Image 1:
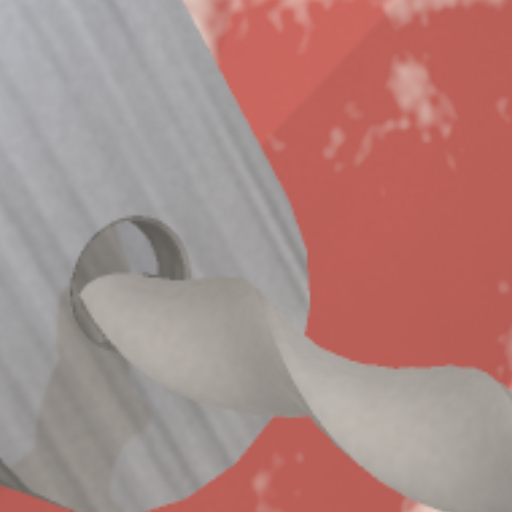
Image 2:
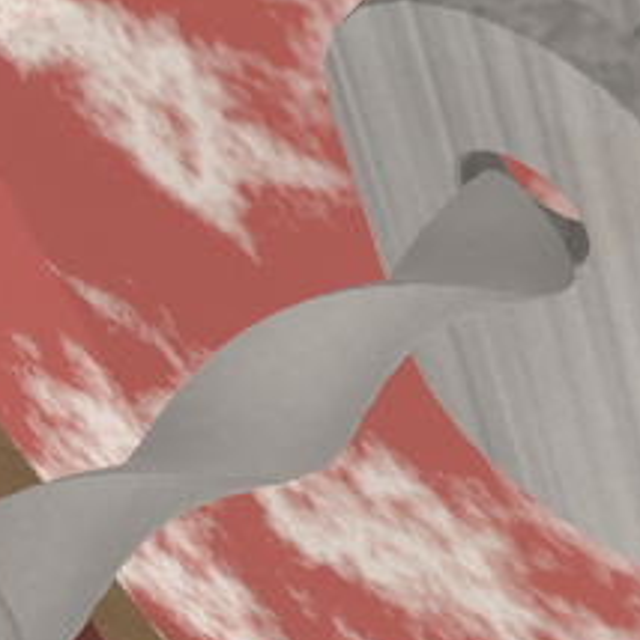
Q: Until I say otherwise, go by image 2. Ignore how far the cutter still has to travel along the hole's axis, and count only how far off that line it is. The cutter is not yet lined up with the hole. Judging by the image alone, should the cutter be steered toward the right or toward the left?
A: Toward the left
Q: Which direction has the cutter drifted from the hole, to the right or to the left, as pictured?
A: It has drifted to the right.
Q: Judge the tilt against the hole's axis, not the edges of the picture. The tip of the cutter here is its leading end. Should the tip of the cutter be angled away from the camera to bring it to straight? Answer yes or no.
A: no
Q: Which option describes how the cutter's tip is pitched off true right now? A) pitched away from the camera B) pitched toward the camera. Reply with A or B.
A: A
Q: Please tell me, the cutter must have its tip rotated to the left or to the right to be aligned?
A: To the left.
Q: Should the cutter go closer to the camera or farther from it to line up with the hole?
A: Farther
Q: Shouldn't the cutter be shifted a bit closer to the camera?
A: No
